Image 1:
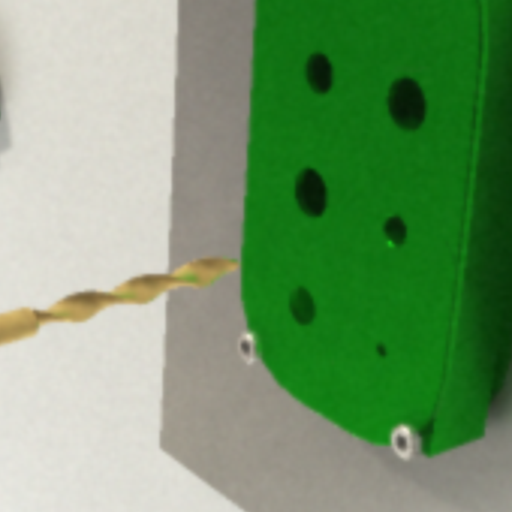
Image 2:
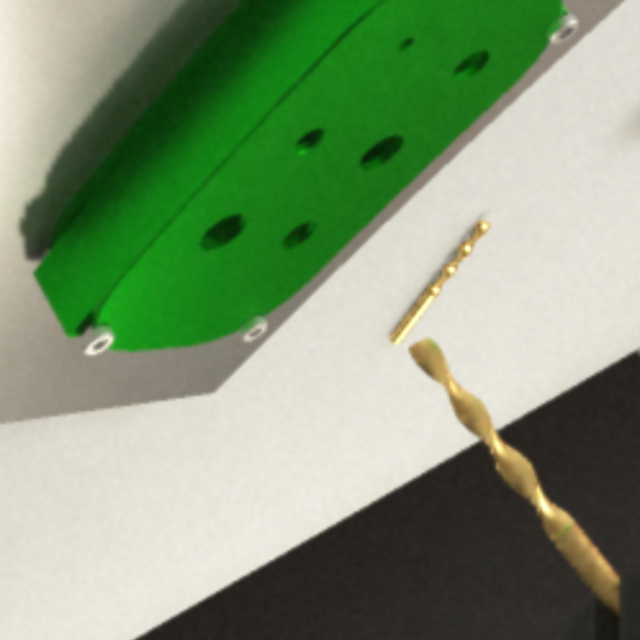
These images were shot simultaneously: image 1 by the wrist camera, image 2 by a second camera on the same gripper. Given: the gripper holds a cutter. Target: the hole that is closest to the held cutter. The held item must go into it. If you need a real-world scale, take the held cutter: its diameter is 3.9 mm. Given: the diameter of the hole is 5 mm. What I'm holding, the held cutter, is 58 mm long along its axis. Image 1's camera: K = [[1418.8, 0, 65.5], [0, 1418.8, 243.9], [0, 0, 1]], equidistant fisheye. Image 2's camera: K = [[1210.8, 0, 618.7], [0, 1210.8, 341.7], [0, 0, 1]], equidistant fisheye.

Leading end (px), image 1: (230, 264)
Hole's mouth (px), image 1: (394, 230)
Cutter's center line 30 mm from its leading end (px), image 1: (44, 317)
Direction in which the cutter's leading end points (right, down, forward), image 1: [0.85, -0.22, 0.48]
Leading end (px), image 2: (419, 343)
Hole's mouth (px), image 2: (310, 141)
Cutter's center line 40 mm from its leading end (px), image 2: (602, 581)
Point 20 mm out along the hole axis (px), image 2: (383, 247)
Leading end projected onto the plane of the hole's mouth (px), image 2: (285, 150)
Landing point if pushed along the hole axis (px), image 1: (411, 223)
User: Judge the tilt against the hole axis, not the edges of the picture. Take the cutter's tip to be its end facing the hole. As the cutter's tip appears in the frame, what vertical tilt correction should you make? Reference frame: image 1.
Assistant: Tip tilted down
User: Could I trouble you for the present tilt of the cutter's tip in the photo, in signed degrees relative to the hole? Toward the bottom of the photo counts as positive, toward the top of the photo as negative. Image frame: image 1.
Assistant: -2°
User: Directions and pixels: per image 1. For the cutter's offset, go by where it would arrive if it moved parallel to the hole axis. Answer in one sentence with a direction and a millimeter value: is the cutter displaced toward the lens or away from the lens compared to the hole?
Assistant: It is displaced 4 mm toward the lens.
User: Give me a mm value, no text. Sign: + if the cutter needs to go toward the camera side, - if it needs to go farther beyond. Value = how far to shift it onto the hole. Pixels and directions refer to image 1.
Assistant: -4
